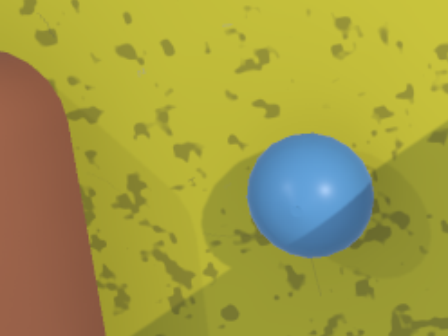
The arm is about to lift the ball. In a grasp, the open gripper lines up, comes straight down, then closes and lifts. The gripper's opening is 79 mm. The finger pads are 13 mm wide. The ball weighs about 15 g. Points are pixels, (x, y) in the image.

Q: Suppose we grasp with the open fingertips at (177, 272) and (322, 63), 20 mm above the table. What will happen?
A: A finger catches its edge, and pushes it aside.
